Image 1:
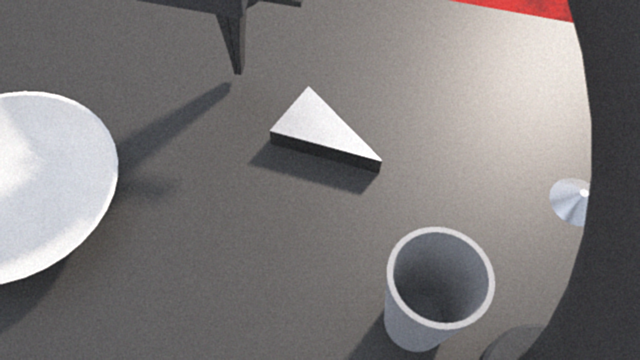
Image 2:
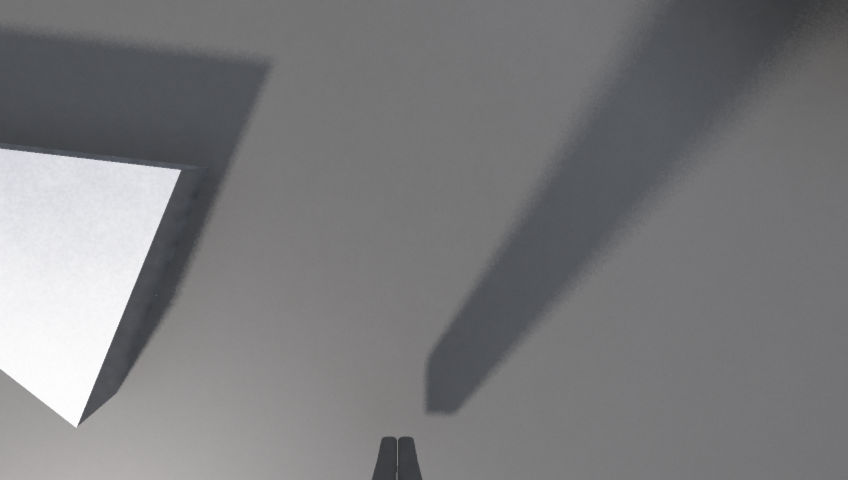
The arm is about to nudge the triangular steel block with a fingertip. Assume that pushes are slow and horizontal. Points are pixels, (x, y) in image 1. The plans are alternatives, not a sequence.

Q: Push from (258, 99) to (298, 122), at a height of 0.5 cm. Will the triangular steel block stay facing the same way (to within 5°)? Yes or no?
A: Yes

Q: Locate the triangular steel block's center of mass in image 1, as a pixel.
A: (319, 131)

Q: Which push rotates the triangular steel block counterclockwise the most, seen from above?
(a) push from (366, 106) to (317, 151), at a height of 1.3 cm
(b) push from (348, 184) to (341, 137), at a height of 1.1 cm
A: (b)
